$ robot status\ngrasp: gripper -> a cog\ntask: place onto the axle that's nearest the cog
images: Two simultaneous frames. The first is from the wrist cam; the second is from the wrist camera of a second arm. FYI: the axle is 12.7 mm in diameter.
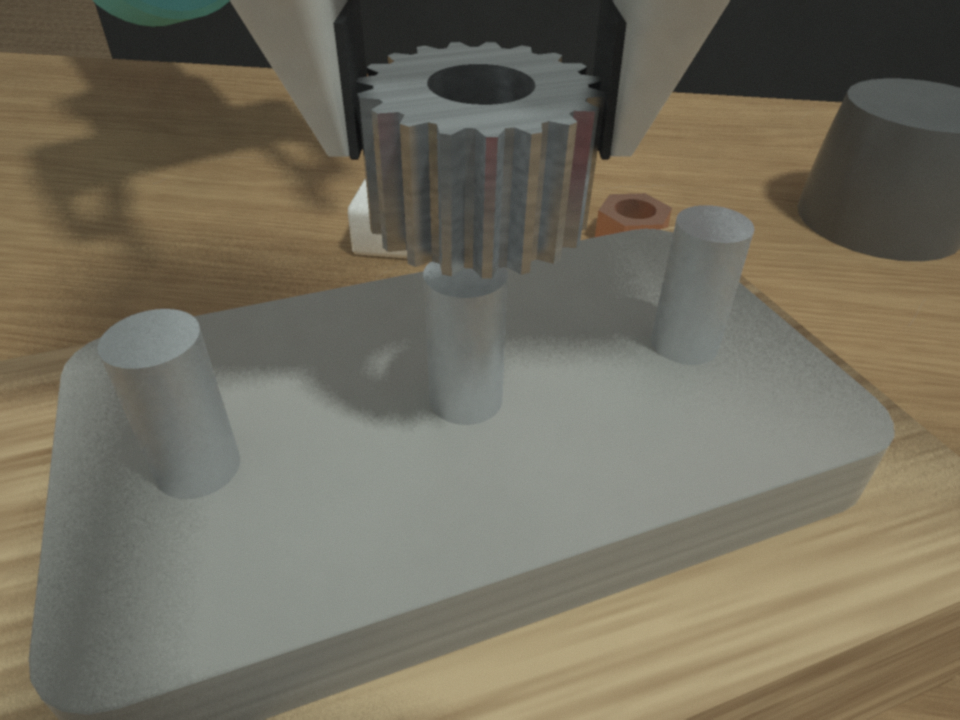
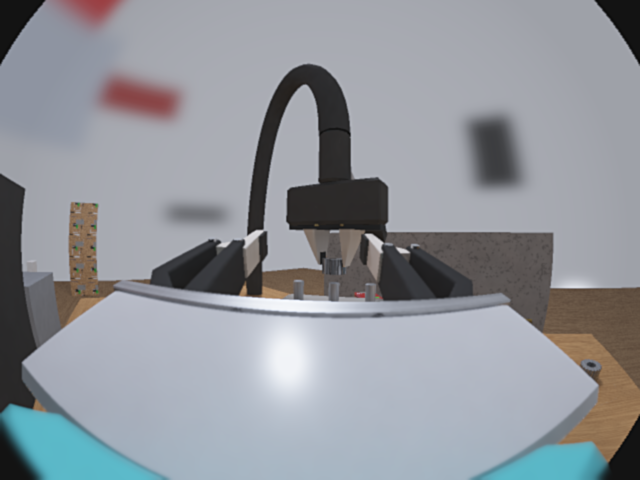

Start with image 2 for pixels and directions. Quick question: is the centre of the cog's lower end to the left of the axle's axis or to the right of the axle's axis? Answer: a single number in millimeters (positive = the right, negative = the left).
-0.4

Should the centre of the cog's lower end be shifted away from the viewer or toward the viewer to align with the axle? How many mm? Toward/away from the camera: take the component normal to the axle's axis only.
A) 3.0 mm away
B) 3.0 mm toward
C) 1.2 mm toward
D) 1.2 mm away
B

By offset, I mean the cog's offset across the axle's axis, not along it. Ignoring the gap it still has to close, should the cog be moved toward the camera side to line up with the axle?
Yes

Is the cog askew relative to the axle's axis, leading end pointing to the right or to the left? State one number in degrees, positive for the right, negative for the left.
-0.2

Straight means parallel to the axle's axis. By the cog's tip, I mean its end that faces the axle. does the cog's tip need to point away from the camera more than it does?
yes

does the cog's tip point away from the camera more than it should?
no
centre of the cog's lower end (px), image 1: (478, 215)
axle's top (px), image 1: (465, 273)
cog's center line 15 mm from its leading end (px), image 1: (480, 108)
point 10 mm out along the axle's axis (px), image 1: (465, 213)
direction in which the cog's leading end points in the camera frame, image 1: [-0.02, 0.74, 0.67]
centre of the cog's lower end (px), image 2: (333, 273)
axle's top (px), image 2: (334, 282)
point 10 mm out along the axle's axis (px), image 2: (334, 274)
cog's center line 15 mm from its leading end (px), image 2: (334, 261)
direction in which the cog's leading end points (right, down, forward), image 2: [-0.02, 1.00, -0.04]
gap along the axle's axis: 11.1 mm
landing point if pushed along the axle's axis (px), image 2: (333, 282)
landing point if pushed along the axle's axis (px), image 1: (477, 282)

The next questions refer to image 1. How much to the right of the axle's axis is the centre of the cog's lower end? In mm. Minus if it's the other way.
+1.8
